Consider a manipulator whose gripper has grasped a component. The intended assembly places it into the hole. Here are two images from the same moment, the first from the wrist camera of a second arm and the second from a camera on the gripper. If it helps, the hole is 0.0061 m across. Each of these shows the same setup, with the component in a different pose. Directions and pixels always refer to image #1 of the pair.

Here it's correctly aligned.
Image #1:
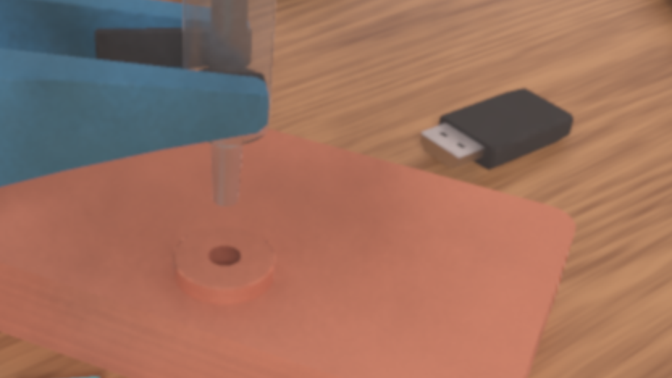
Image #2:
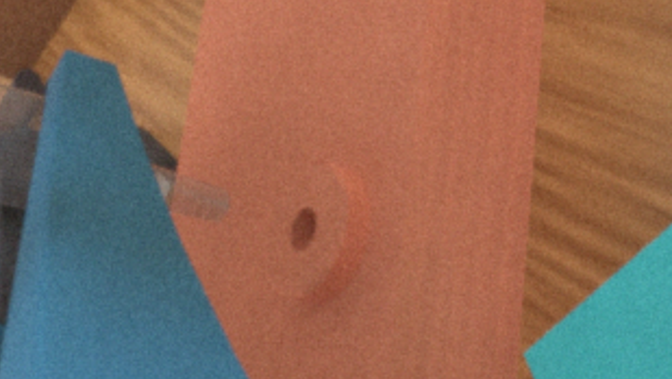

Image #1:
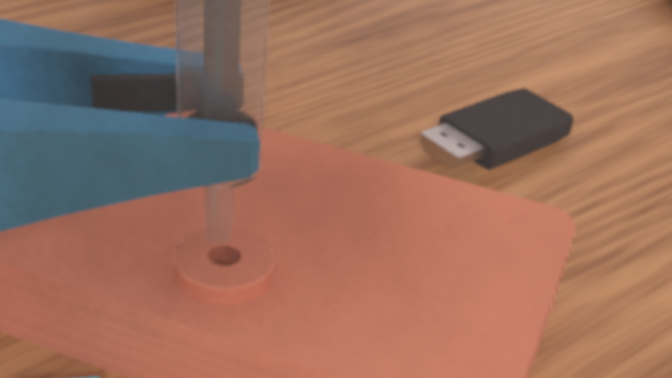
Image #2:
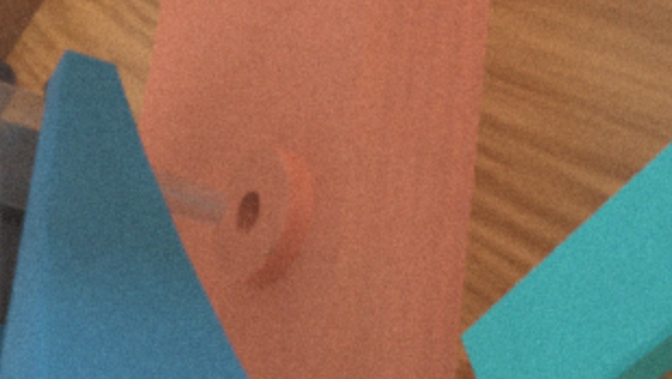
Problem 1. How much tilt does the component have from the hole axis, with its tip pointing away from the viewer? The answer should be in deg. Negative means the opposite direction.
+1.0

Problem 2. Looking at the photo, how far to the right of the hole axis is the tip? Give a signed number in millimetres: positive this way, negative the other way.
-1.1

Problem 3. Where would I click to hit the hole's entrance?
(224, 255)

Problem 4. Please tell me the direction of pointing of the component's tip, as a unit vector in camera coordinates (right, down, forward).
[-0.07, 0.76, 0.65]

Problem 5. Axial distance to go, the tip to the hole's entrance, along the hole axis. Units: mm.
4.6 mm

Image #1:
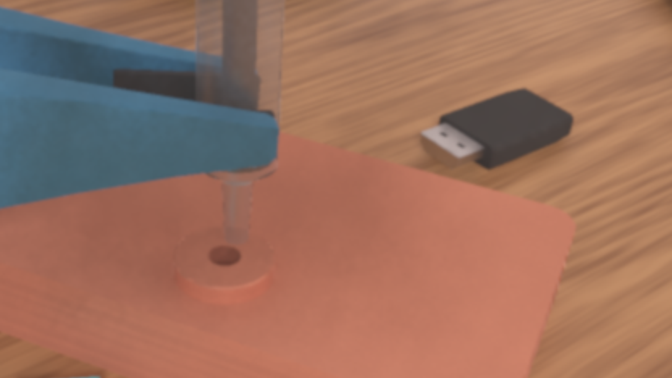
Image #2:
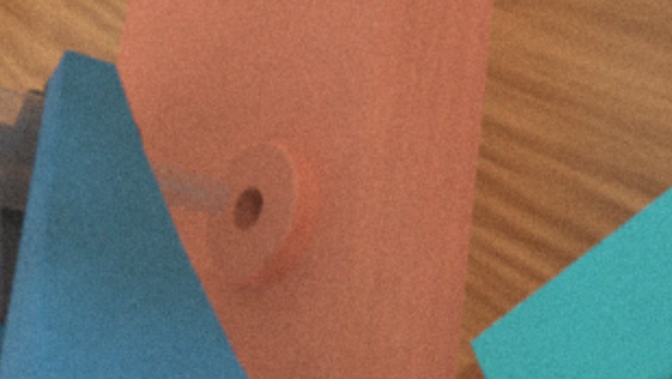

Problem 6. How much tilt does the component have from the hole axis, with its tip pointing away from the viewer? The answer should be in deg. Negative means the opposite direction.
-6.0

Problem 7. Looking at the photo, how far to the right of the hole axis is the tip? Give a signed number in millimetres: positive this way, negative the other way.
+2.1

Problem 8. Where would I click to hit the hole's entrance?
(224, 255)

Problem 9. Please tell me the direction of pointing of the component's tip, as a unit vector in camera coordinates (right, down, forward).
[-0.05, 0.83, 0.55]

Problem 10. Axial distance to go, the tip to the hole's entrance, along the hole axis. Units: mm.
2.5 mm

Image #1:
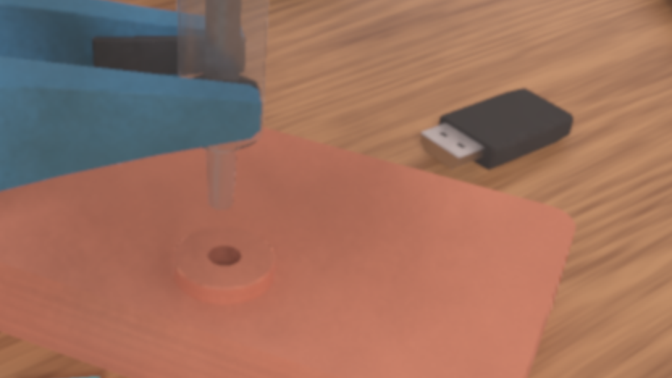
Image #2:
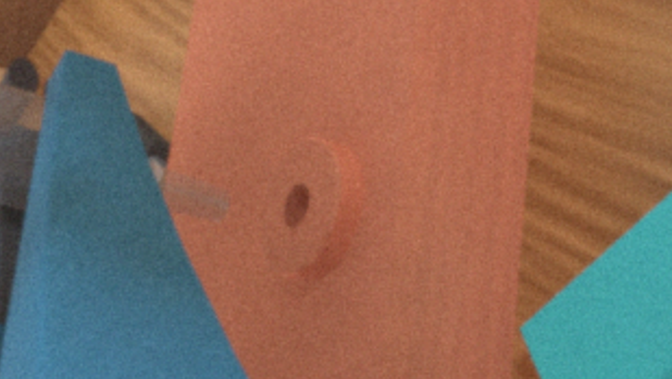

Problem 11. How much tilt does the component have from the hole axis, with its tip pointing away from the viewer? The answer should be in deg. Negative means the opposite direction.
+0.1

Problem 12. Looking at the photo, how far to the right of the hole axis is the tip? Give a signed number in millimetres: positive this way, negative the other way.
-0.8

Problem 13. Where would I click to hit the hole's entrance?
(224, 255)

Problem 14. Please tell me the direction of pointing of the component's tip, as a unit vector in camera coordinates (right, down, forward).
[-0.06, 0.77, 0.63]

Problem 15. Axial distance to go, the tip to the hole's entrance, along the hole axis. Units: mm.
9.5 mm

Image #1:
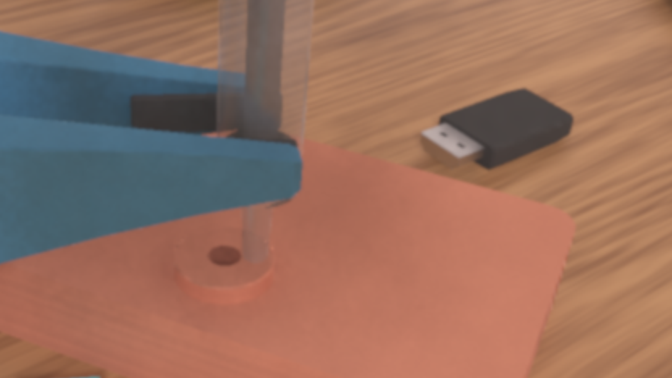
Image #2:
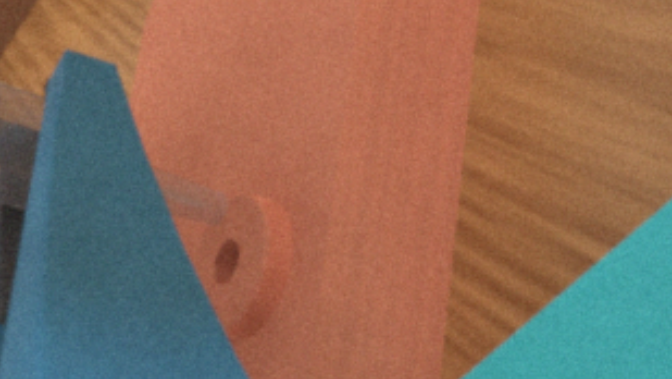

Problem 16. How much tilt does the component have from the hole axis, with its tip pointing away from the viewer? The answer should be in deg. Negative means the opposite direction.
0.0

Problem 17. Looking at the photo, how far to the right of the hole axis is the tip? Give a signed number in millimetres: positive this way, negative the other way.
+5.5

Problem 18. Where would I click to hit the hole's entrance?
(224, 255)

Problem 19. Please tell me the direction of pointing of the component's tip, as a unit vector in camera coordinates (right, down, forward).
[-0.06, 0.77, 0.63]

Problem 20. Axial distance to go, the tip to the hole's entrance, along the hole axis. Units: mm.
2.6 mm
